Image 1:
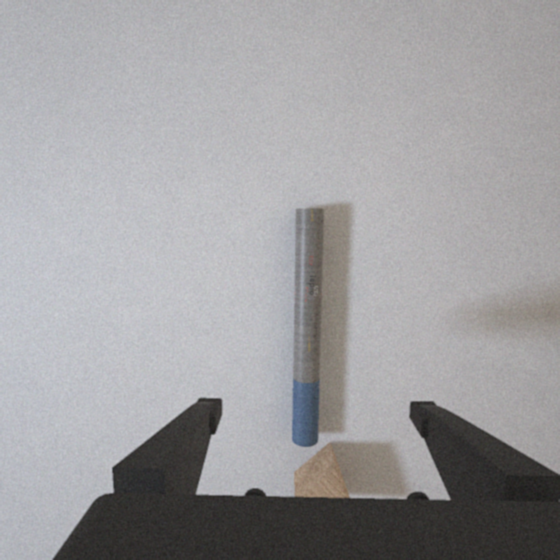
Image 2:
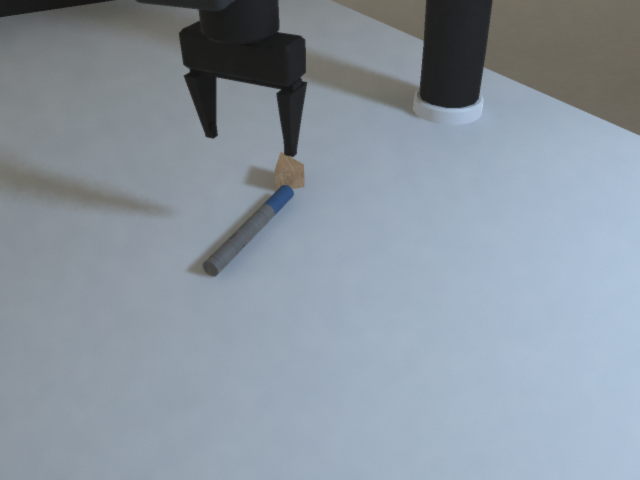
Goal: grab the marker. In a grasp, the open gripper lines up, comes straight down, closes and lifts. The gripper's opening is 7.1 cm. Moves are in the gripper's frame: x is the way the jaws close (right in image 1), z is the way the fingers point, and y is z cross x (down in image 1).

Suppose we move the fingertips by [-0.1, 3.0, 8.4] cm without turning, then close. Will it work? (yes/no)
yes
